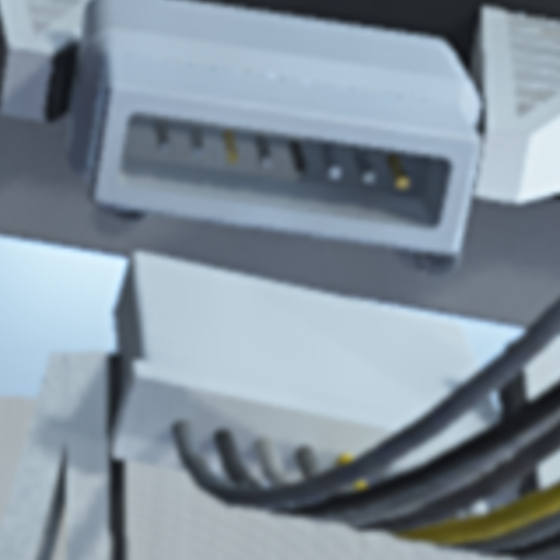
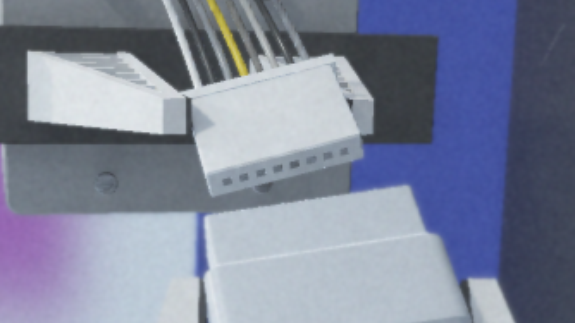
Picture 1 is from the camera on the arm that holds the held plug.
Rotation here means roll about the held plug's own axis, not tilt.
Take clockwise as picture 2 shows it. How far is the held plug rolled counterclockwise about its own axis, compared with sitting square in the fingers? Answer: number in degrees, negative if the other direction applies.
16

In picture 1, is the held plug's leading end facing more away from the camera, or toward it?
away

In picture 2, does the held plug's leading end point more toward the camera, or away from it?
toward
